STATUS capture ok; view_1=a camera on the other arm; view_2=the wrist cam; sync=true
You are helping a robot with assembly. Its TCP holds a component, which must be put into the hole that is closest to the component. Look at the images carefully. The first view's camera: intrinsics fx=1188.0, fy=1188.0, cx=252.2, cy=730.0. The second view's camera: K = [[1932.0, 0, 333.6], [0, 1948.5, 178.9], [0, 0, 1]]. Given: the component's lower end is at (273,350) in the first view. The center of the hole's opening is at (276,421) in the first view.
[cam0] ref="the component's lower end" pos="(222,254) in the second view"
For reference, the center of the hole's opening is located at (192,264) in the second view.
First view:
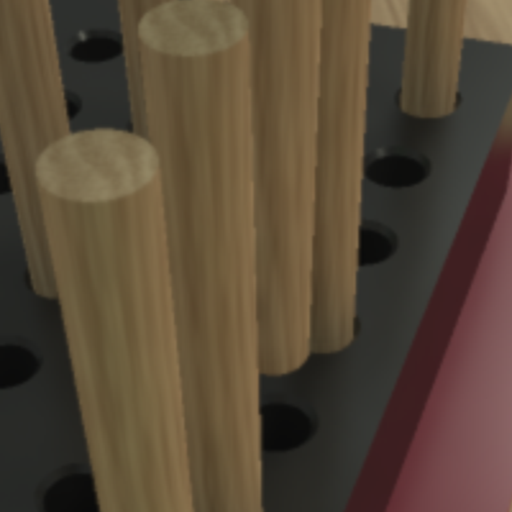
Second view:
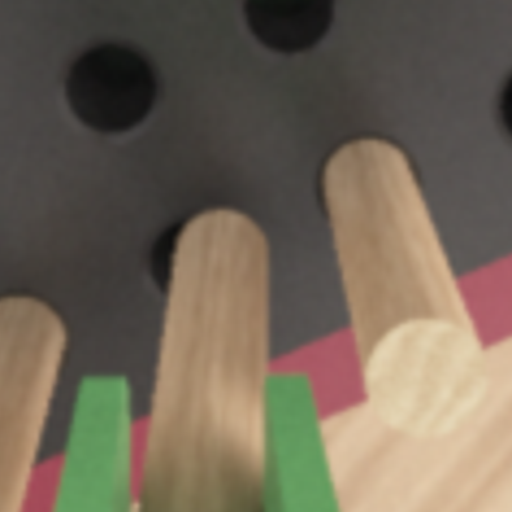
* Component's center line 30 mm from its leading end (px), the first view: (274,101)
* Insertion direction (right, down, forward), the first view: [0.03, 0.54, 0.84]
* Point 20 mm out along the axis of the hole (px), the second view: (188,330)
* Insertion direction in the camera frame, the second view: [-0.05, -0.23, 0.97]
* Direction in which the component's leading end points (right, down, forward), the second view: [-0.03, -0.27, 0.96]
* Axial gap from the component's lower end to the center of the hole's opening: 7 mm
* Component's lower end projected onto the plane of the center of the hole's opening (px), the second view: (222,233)
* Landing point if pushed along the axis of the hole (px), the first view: (274,398)
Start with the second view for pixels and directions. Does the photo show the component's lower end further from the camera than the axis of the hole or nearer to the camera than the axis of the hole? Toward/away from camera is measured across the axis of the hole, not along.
Nearer
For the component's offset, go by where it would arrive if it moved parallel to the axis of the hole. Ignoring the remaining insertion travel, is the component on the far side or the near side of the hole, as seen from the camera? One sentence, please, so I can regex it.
It is on the near side.
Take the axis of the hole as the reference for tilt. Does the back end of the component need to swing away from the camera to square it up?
No
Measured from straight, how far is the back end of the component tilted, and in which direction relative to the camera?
2°, away from the camera
